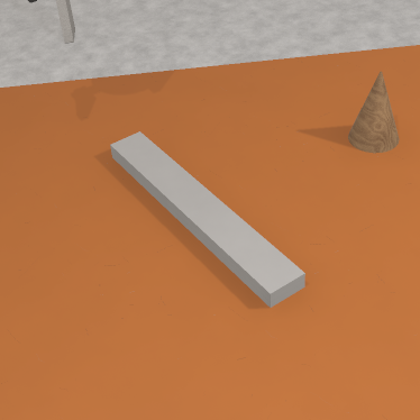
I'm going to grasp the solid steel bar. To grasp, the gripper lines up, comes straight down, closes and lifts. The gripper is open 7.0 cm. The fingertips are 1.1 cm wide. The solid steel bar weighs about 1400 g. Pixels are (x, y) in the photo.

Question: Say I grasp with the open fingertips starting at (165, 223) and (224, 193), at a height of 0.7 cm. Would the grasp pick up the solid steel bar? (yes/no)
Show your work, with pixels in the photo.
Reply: Way in: clear.
The fingers overlap it by 1.1 cm from their tips.
Width at the pads: 3.7 cm
Once gripped, the pads press on it head-on.
Weight: about 1400 g
Center of mass: (196, 208), 0.2 cm horizontally from the middle of where it's gripped
The pads can hold that.
Answer: yes
